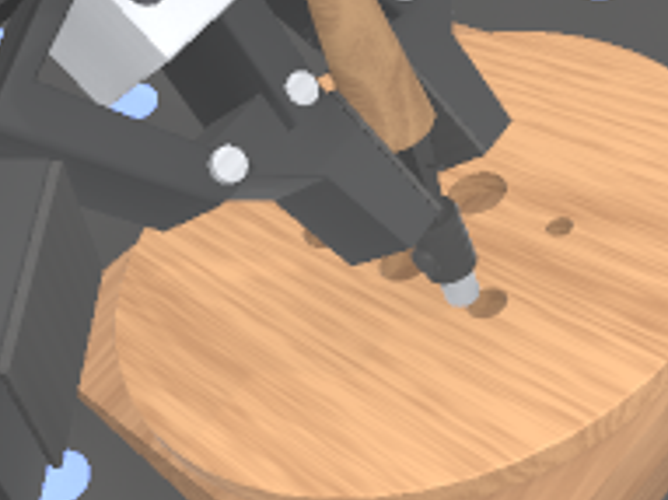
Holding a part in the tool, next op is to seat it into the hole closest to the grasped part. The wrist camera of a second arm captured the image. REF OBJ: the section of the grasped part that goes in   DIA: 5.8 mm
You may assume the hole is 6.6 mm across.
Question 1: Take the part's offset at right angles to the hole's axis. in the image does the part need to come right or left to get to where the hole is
right
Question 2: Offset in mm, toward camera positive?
-3.2 mm
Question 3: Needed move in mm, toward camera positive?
3.2 mm
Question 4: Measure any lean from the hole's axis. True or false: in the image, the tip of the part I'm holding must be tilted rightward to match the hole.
False
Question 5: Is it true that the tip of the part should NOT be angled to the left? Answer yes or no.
no
